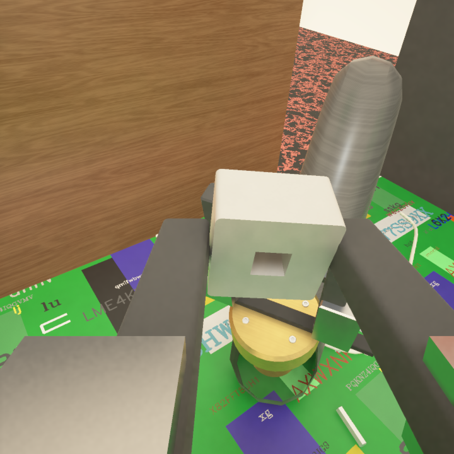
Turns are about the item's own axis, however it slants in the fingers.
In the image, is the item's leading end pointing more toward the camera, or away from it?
away
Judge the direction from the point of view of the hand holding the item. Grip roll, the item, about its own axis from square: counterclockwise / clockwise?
clockwise
